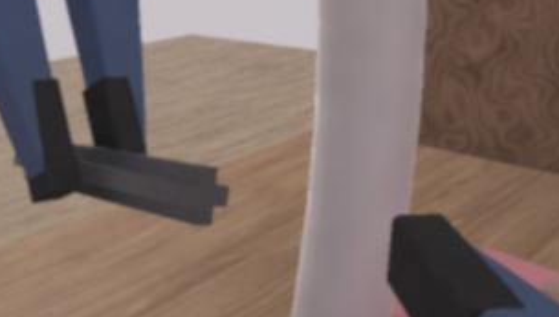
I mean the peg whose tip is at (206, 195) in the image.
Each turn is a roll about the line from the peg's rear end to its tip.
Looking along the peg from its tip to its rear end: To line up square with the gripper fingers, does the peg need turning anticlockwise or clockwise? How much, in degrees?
Anticlockwise, 9°

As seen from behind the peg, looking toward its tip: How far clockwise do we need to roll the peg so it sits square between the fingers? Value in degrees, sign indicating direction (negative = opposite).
+9

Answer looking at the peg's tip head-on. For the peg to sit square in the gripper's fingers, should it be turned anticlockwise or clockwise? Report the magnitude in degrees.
Anticlockwise, 9°
